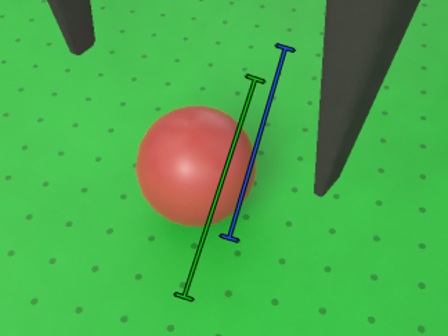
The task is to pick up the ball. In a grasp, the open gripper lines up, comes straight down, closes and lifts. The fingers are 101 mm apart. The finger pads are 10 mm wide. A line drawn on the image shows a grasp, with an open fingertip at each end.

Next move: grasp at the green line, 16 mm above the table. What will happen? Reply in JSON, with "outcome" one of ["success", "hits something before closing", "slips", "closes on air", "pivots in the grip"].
{"outcome": "success"}
